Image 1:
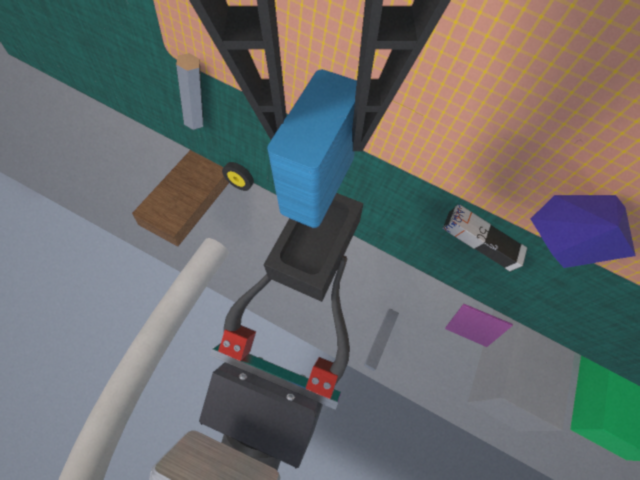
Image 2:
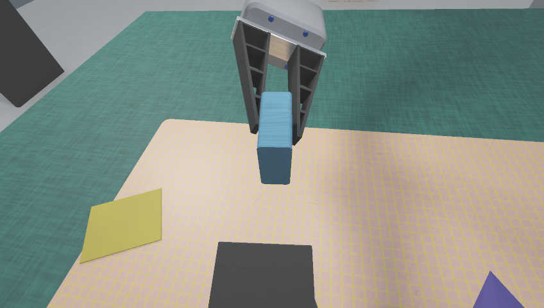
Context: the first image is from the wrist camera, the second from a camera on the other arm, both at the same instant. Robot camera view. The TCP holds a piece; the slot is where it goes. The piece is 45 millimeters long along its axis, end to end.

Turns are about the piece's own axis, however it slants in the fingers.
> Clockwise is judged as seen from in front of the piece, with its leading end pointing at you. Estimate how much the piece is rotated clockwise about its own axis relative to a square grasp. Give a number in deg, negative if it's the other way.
-25
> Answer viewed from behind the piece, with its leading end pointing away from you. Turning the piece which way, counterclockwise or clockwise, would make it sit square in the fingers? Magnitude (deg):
25° counterclockwise
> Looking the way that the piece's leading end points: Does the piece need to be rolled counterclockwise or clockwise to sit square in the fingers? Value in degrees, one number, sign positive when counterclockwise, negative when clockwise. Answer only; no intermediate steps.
25
